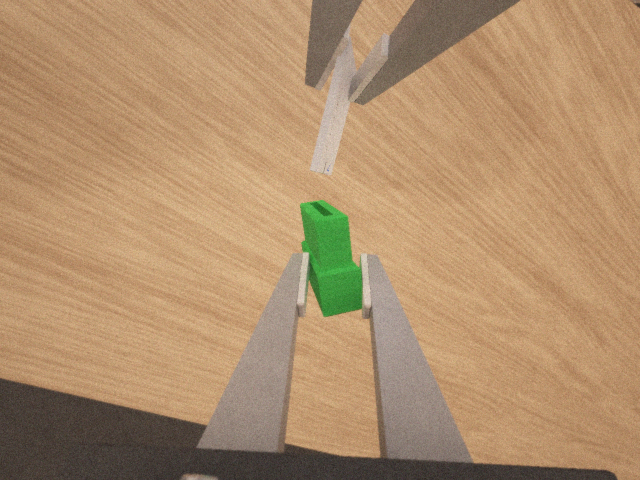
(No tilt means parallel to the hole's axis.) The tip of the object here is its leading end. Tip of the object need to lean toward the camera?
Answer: No
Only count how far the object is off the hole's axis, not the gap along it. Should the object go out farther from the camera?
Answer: No
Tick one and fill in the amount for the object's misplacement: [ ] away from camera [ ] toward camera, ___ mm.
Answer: Away from camera, 2.6 mm
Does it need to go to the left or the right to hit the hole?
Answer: left
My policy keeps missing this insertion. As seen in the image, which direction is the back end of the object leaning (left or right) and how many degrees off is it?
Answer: Right, 22 degrees
